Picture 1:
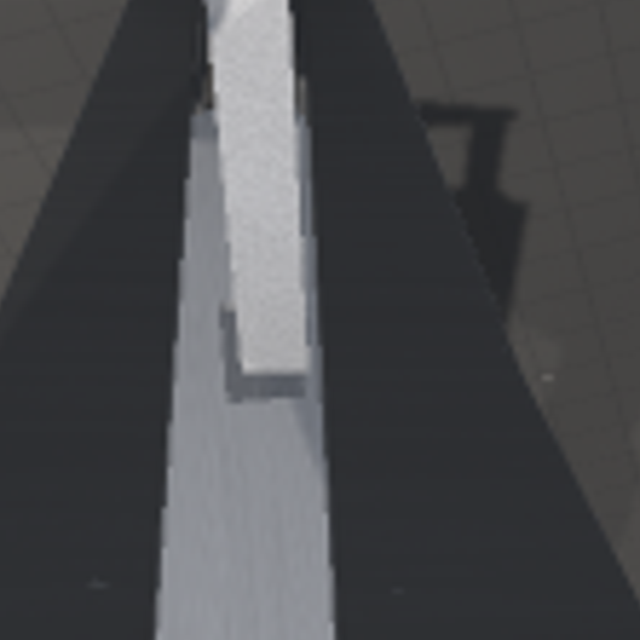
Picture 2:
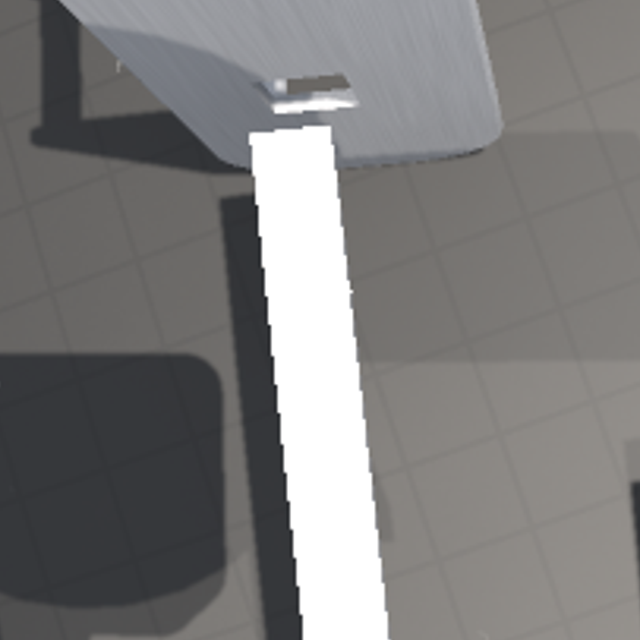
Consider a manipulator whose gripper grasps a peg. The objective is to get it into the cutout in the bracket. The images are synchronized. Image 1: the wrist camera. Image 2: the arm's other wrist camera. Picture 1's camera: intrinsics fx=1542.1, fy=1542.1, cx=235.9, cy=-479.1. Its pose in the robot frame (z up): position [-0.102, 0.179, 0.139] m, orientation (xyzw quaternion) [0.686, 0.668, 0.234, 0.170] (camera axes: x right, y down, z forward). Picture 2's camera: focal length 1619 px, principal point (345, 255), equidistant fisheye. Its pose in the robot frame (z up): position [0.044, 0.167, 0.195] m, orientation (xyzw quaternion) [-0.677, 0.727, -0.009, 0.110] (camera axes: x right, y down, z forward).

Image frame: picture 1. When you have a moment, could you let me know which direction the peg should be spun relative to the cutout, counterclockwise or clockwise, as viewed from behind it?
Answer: Counterclockwise

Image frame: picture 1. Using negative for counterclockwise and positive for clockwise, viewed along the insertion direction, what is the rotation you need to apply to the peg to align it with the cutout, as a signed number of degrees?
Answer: -6°

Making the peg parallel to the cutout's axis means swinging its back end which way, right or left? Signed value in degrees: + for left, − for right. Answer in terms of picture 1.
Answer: -3

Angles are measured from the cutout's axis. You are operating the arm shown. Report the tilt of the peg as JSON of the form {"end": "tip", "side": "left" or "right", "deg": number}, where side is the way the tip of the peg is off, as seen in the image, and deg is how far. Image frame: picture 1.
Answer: {"end": "tip", "side": "right", "deg": 3}

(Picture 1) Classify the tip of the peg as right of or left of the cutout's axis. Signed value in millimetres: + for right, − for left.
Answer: +1.7
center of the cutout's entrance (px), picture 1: (260, 348)
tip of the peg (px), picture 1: (274, 325)
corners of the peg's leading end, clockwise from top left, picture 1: (242, 283), (306, 282), (308, 370), (241, 371)
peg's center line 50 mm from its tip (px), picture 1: (255, 64)
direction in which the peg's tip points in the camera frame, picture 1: [0.05, 0.83, 0.55]
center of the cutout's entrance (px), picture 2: (307, 94)
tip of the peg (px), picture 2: (293, 143)
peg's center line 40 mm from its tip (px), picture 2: (337, 533)
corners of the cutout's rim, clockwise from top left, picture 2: (250, 83), (343, 74), (360, 105), (273, 113)
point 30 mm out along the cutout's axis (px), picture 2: (323, 384)
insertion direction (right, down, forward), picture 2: [-0.06, -0.98, 0.17]
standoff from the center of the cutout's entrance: 5.1 mm
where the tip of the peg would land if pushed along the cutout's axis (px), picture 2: (291, 95)
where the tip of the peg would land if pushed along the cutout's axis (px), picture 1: (274, 348)

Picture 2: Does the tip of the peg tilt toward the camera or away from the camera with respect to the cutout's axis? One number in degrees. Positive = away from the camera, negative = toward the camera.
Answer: 0
